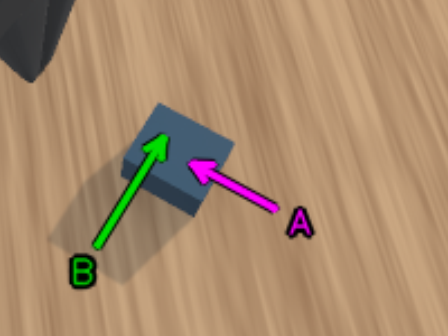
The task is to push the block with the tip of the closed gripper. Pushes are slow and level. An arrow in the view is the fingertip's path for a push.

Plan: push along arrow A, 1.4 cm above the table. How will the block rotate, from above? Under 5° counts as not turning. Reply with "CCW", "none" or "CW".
none
